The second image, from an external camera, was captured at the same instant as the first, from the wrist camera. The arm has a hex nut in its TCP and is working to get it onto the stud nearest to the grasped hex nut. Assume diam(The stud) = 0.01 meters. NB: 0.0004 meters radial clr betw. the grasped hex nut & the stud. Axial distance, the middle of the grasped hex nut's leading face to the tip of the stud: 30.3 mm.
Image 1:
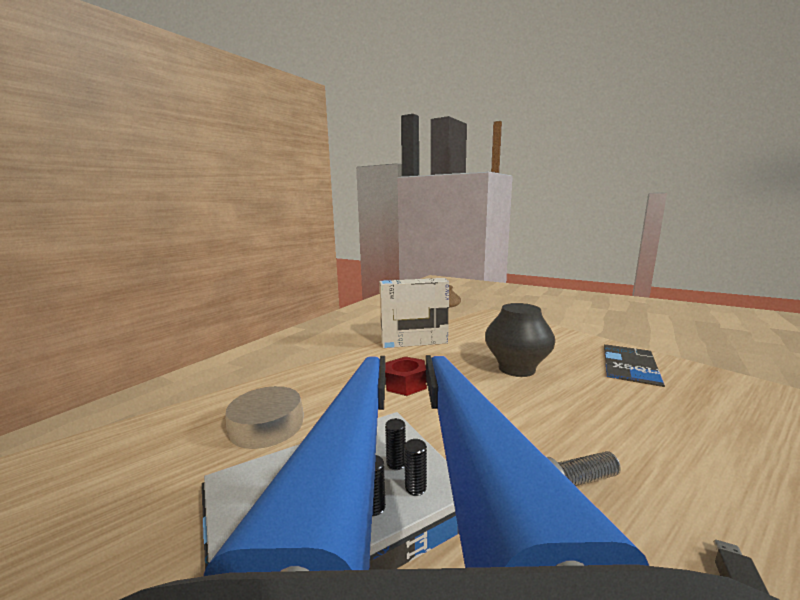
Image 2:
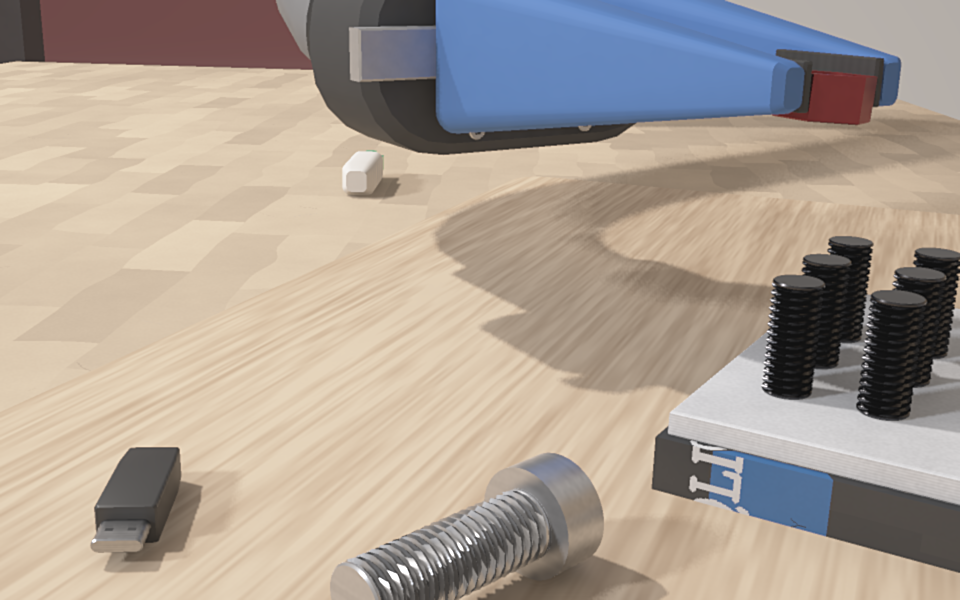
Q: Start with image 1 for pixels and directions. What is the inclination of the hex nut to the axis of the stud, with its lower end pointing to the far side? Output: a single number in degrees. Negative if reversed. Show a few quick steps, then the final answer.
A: Lower end at (406, 385)
10 mm back along its center line: (404, 362)
If it were straight, that would be at (406, 362)
The difference has a component of 0.0 px to the near side
At about 1.08 px/mm, that's 0.0 / 1.08 = 0.0 mm
Its back end leans asin(0.0 / 10) = 0° that way
Answer: 0

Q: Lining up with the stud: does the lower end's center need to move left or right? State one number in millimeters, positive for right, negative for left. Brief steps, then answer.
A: Lower end at (406, 385), stud at (415, 445)
Gap along the axis ≈ 30.3 mm
Pushed straight on, it lands at (407, 448)
Its miss has a component of 8.0 px left
Scale that way ≈ 2.32 px/mm
Offset = 8.0 / 2.32 = 3.4 mm
Answer: 3.4

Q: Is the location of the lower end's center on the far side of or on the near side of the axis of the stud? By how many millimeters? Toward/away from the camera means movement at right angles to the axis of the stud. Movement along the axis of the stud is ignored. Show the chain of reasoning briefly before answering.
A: Image 1: lower end at (406, 385), stud at (415, 445)
Image 2: lower end at (820, 119), stud at (798, 280)
Let g be the gap along the axis, d the offset away from image 1's camera, and s the offset to the right in image 1
s ≈ -3.4 mm
In image 1 it looks 22.6 mm out along the axis: 0.8 g + 0.6 d + 0.01 s = 22.6
In image 2 it looks 30.3 mm out along the axis: 0.97 g - 0.18 d - 0.18 s = 30.3
Solving: g = 30.1 mm, d = -2.5 mm
Answer: 2.5 mm to the near side

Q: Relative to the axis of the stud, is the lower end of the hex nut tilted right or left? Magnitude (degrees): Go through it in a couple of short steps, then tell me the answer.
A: Lower end at (406, 385)
10 mm back along its center line: (404, 362)
If it were straight, that would be at (406, 362)
The difference has a component of 1.3 px left
At about 2.51 px/mm, that's 1.3 / 2.51 = 0.5 mm
Its back end leans asin(0.5 / 10) = 3° that way, so its lower end points right
Answer: 3 degrees right
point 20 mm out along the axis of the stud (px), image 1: (415, 404)
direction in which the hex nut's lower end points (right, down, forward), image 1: [0.07, 0.96, 0.26]
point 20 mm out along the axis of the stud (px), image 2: (810, 177)
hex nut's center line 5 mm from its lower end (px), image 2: (824, 92)
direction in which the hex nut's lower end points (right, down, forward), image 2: [-0.07, 0.96, 0.26]
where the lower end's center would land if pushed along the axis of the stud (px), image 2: (803, 275)

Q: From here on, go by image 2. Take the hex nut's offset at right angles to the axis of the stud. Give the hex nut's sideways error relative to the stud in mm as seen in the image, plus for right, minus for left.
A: +0.7 mm
